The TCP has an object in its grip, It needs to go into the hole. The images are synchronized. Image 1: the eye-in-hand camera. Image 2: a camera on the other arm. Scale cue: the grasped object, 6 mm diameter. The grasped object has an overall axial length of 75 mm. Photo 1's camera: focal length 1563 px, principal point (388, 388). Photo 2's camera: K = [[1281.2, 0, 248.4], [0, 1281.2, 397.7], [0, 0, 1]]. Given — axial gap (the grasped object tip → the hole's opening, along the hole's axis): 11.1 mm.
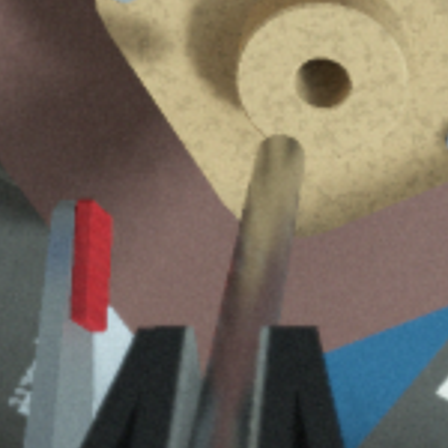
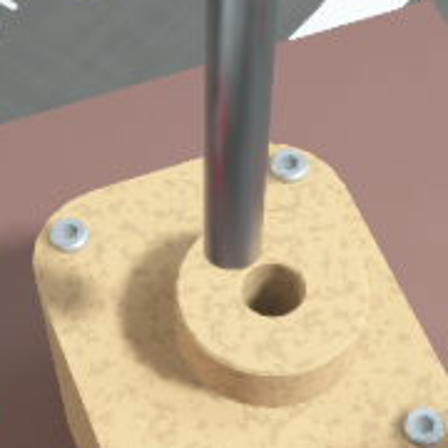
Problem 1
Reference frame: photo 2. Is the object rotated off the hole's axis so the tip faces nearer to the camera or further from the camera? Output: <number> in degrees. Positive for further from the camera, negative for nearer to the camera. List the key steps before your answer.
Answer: If it were straight, the object would be seen about 34° from end-on
It's seen about 43° from end-on
Its back end leans 43 - 34 = 9° further from the camera, so its tip points nearer to the camera
Answer: -9
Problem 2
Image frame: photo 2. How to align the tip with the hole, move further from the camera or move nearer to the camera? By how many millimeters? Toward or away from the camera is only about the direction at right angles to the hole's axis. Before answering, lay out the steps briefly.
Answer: Photo 2: tip at (231, 253), hole at (271, 288)
Photo 1: tip at (281, 155), hole at (321, 84)
Let g be the gap along the axis, d the offset away from photo 2's camera, and s the offset to the right in photo 2
s ≈ -4.4 mm
In photo 2 it looks 3.2 mm out along the axis: 0.54 g + 0.84 d + 0.02 s = 3.2
In photo 1 it looks 8.7 mm out along the axis: 0.49 g - 0.86 d - 0.13 s = 8.7
Solving: g = 11.0 mm, d = -3.2 mm
Answer: 3.2 mm further
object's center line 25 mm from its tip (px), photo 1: (262, 250)
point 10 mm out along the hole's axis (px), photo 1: (316, 126)
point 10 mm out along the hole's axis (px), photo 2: (276, 235)
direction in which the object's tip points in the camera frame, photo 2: [-0.04, 0.59, 0.81]
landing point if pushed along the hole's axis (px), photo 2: (230, 310)
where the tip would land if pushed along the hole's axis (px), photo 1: (287, 107)
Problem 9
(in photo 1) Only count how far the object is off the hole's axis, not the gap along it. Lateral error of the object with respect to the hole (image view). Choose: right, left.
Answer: Left
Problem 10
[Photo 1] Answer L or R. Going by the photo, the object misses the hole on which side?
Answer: L
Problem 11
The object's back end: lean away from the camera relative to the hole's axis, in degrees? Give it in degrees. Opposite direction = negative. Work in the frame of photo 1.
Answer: -9
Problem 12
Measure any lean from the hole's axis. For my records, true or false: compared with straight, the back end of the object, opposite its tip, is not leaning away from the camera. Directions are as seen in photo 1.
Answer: True
